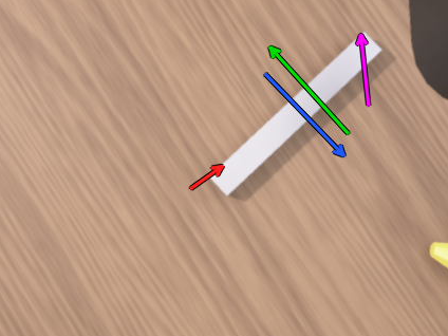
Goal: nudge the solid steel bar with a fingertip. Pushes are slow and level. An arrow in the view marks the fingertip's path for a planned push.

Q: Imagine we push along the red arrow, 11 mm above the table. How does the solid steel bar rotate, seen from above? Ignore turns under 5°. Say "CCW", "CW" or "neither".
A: neither

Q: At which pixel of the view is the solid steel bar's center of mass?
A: [295, 113]

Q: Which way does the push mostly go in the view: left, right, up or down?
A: right

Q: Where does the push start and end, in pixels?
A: From [191, 188] to [221, 166]
